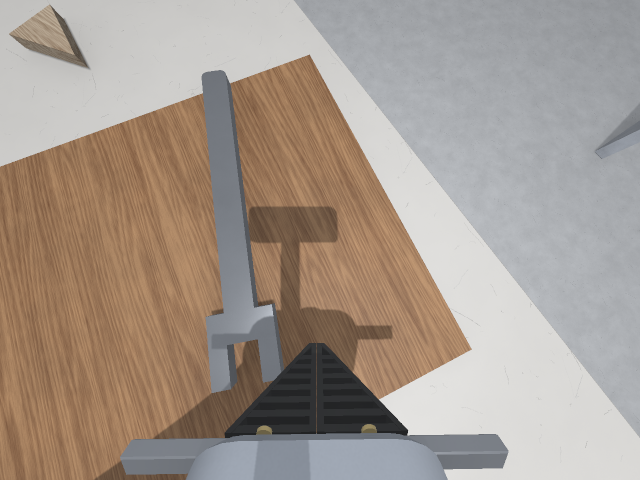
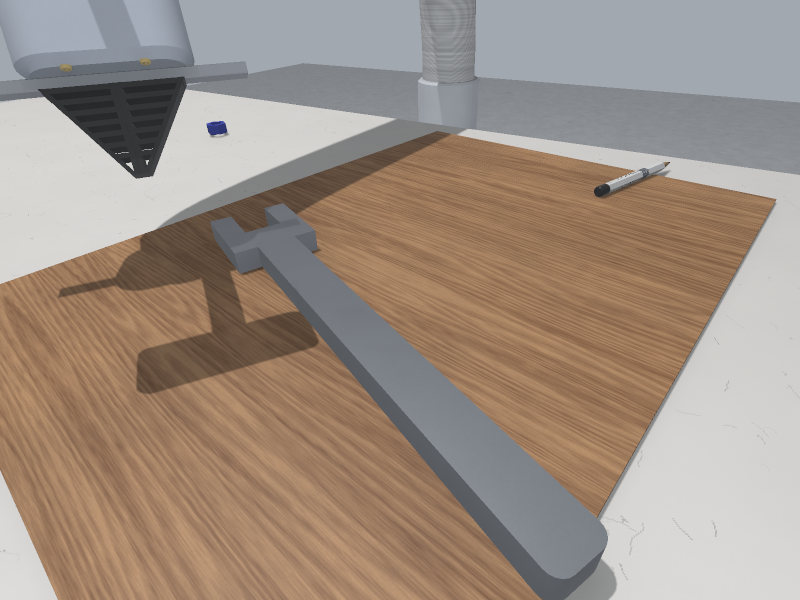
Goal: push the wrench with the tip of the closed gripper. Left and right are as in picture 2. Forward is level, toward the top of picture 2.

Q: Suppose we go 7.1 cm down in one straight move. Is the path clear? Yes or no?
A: No
